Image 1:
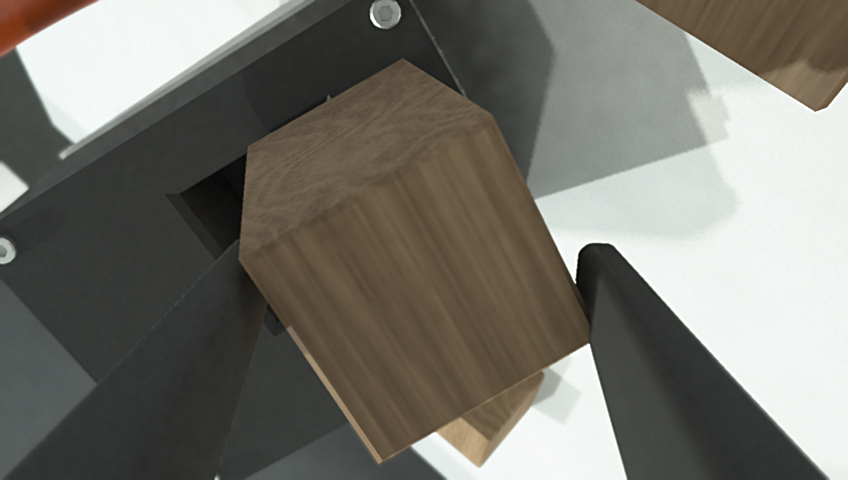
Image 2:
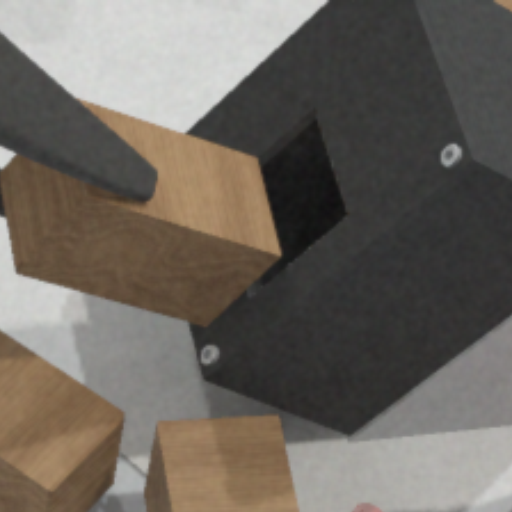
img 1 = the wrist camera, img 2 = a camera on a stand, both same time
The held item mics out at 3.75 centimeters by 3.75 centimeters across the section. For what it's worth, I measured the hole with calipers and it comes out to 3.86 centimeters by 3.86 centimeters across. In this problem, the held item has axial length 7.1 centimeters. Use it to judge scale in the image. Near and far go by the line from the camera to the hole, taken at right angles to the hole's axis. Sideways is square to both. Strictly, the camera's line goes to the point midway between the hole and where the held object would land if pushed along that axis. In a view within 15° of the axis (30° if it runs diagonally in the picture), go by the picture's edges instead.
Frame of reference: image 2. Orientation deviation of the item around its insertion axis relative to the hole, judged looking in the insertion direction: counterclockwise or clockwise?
clockwise
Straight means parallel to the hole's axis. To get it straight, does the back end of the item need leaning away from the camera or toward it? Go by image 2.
Toward the camera
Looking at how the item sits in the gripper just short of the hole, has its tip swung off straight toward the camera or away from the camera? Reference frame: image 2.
Its tip has swung 4° toward the camera.
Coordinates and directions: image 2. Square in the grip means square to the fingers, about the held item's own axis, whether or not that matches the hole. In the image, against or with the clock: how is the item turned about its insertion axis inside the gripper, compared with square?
against the clock
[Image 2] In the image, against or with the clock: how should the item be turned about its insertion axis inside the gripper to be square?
with the clock
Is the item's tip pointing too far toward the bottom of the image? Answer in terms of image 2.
No
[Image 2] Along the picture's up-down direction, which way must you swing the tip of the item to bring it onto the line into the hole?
Downward
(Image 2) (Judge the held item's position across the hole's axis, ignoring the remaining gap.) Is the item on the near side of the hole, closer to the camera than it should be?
No
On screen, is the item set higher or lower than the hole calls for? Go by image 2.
lower
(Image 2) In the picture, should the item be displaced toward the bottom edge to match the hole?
No
